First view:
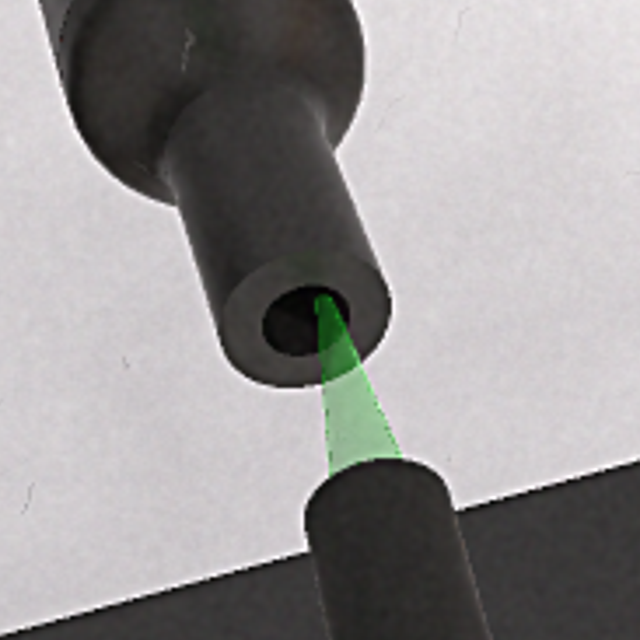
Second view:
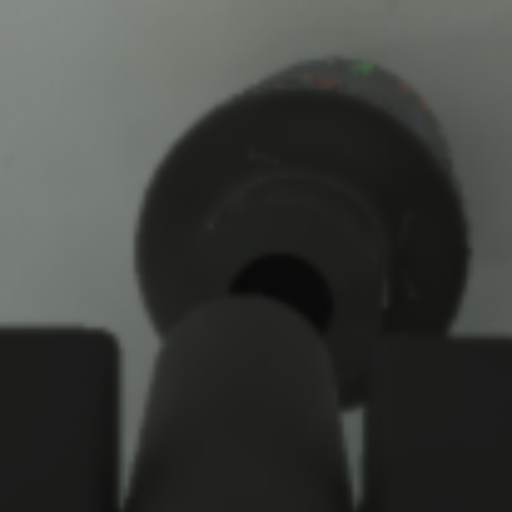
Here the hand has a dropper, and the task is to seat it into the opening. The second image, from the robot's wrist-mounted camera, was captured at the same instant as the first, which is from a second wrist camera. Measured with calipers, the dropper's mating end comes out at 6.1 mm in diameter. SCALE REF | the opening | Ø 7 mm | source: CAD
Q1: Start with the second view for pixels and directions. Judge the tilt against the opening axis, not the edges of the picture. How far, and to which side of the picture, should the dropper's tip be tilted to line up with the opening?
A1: 4° to the right
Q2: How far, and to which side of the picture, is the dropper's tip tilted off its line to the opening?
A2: 4° to the left
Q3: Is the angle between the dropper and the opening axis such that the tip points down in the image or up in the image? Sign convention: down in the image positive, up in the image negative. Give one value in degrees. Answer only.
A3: -2
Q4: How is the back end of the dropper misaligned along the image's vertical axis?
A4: Tilted down
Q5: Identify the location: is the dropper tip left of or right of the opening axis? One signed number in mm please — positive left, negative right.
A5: 2.3
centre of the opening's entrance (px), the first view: (306, 321)
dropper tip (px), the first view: (324, 301)
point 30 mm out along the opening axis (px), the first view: (409, 611)
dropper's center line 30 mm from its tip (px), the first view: (398, 597)
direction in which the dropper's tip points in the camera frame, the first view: [-0.21, -0.77, 0.60]
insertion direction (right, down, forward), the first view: [-0.28, -0.76, 0.59]
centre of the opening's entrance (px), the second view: (279, 306)
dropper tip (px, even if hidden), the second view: (244, 317)
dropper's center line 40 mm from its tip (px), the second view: (241, 457)
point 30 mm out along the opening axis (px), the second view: (249, 377)
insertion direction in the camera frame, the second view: [0.08, -0.09, 0.99]
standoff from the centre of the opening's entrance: 0.2 mm
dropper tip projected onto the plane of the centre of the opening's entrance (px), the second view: (244, 316)
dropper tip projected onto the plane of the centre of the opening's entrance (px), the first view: (323, 299)
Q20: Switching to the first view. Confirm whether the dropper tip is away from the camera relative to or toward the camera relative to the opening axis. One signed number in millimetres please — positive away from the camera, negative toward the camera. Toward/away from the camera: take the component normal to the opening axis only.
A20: -1.5
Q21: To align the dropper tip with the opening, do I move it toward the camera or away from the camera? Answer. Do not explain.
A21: away
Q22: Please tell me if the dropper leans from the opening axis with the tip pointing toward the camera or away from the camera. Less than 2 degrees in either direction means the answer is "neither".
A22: neither
